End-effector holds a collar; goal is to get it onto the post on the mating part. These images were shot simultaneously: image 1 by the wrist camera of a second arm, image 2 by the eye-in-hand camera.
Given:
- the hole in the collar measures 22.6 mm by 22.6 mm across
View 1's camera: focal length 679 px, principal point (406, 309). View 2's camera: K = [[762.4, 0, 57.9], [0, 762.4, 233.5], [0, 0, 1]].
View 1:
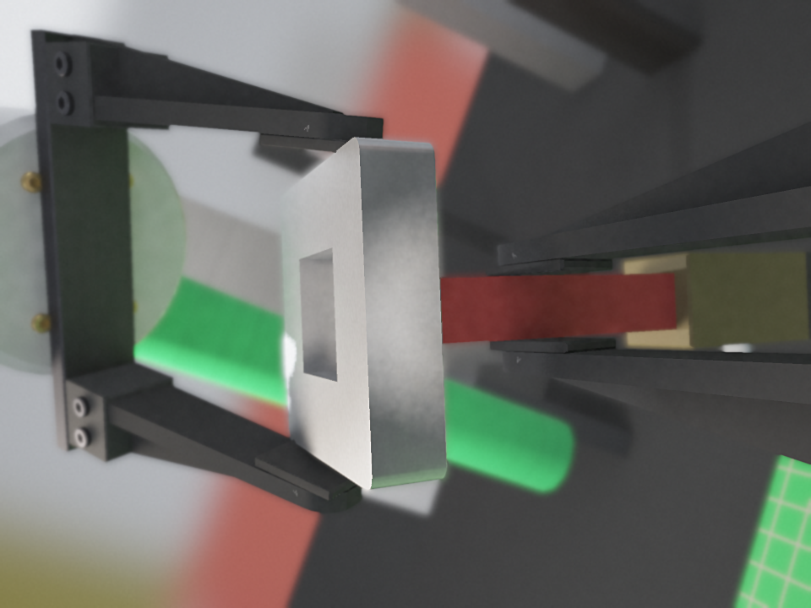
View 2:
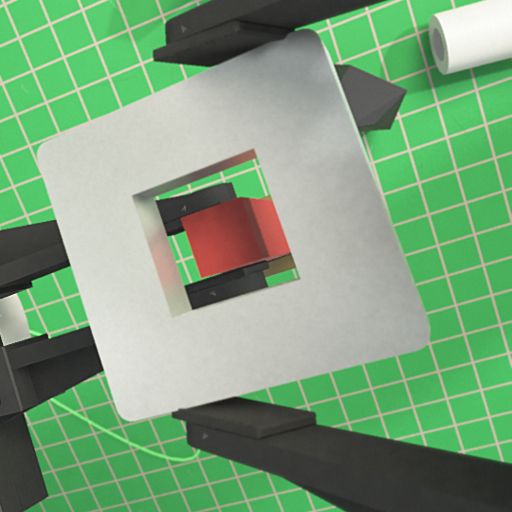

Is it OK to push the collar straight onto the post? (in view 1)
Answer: Yes. It's lined up and straight, so guide it straight on.

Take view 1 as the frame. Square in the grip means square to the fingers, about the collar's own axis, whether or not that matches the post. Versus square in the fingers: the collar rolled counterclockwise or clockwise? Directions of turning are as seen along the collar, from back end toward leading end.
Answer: Counterclockwise

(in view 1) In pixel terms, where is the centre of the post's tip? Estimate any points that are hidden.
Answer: (405, 312)

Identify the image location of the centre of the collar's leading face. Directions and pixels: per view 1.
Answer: (380, 313)

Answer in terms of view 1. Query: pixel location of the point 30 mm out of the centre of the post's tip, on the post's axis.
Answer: (244, 318)

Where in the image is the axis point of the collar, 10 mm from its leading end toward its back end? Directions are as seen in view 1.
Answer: (330, 315)

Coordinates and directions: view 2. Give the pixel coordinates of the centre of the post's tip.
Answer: (220, 237)

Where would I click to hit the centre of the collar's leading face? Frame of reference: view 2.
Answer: (229, 234)

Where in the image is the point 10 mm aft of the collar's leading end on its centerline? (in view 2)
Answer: (215, 235)

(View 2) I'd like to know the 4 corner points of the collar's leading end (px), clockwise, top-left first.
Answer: (62, 152), (323, 39), (434, 334), (144, 408)

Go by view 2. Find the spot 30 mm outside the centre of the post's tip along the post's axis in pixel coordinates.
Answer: (173, 242)

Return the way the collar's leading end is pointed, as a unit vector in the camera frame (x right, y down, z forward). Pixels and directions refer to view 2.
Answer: [0.43, -0.02, 0.90]

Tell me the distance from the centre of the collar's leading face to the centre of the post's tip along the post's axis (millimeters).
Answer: 4

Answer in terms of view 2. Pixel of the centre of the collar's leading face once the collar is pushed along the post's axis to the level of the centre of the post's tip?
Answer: (234, 233)

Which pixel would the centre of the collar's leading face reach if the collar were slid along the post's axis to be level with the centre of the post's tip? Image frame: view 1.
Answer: (400, 312)
